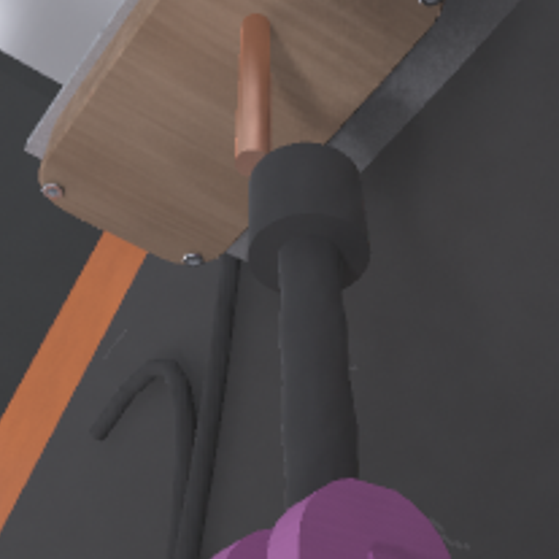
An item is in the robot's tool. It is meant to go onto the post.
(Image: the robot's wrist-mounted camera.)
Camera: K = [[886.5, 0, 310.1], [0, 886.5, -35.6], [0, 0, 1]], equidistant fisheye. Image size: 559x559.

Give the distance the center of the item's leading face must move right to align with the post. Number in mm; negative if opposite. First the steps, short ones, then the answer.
Leading end at (304, 184), post at (252, 163)
Gap along the axis ≈ 7.8 mm
Pushed straight on, it lands at (303, 151)
Its miss has a component of 50.4 px right
Scale that way ≈ 6.53 px/mm
Offset = 50.4 / 6.53 = 7.7 mm
=> -7.7
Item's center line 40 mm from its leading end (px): (318, 412)
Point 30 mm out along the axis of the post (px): (250, 310)
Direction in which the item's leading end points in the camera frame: [-0.04, -0.45, 0.89]
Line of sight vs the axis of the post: 40°
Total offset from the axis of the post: 8.1 mm
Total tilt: 0°
